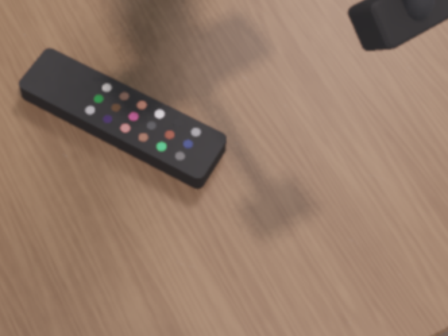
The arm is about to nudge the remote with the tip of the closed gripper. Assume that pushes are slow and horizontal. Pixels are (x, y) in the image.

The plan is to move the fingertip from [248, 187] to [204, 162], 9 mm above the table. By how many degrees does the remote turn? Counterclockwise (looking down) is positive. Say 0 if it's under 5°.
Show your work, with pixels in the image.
In the image, it goes mostly left.
The center of mass is at [120, 115].
The push's line passes through the center of mass.
Pushing left, through the center of mass, slides it with almost no turn.
Answer: 0
